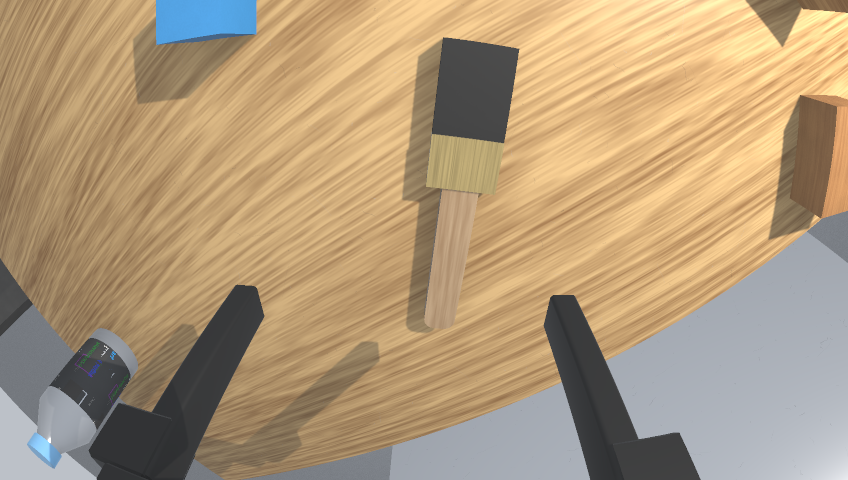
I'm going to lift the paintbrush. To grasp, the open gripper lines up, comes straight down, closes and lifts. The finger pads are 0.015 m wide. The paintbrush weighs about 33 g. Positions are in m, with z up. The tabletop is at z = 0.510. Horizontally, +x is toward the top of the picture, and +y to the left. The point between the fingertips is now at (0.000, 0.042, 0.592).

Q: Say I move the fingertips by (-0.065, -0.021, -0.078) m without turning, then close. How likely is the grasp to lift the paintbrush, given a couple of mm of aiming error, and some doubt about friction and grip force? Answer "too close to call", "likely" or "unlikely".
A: likely
